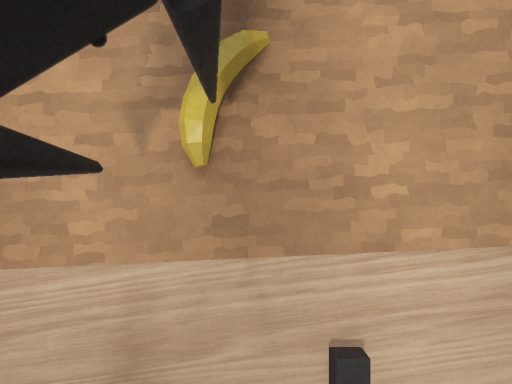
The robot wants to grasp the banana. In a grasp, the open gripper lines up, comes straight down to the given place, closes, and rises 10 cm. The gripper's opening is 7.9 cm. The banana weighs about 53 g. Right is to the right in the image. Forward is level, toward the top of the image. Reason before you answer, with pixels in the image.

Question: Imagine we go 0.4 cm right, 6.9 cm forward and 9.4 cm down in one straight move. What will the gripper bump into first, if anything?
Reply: Path of the gripper's tip: [155, 132] to [190, 78]
Height above the table: 7.4 cm to -1.9 cm
After 6.1 cm, a finger hits the banana at [220, 73].
Answer: The banana
